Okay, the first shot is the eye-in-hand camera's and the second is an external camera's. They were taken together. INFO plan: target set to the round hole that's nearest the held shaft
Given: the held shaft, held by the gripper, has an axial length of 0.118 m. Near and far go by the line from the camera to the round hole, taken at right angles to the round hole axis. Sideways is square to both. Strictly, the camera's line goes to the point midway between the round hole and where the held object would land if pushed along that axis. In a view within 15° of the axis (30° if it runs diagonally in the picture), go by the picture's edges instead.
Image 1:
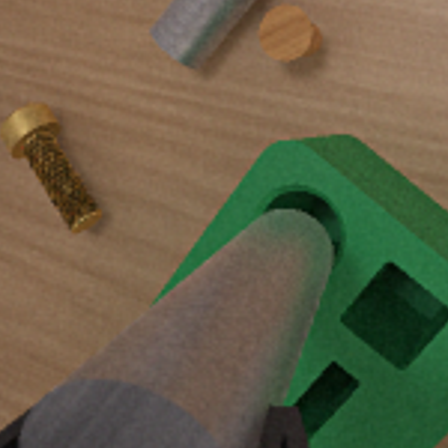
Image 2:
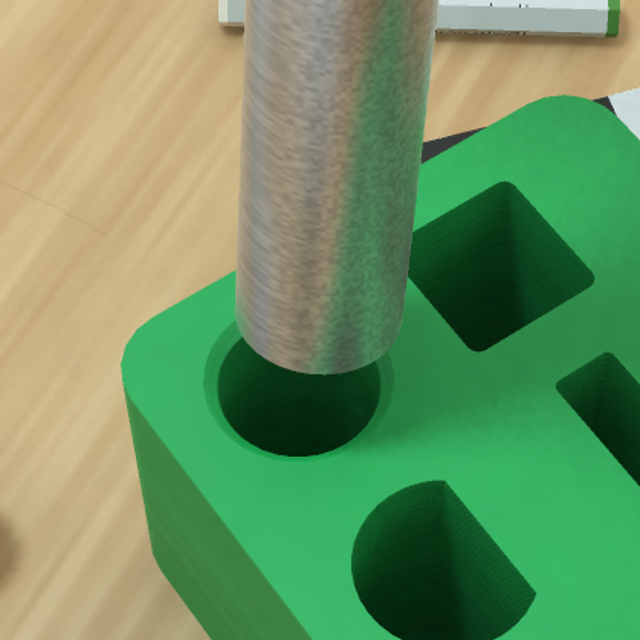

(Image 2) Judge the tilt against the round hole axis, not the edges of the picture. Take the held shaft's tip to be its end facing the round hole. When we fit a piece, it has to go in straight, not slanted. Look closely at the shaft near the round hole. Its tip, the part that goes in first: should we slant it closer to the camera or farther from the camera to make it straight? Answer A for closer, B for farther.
B
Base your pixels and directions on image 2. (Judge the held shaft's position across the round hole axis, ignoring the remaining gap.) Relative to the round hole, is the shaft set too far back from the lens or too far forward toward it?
Too far back from the lens, 1.6 mm.
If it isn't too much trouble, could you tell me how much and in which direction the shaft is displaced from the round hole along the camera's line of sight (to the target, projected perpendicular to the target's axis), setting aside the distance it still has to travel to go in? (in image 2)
1.6 mm away from the camera
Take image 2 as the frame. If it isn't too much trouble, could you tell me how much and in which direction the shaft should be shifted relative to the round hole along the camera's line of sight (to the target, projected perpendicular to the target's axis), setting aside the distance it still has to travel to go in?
1.6 mm toward the camera
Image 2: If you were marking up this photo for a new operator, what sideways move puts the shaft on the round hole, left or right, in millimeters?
Left, 3.3 mm
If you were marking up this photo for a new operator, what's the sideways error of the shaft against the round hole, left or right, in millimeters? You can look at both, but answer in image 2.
Right, 3.3 mm
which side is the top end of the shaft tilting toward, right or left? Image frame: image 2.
right
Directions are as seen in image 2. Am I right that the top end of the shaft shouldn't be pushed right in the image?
Yes
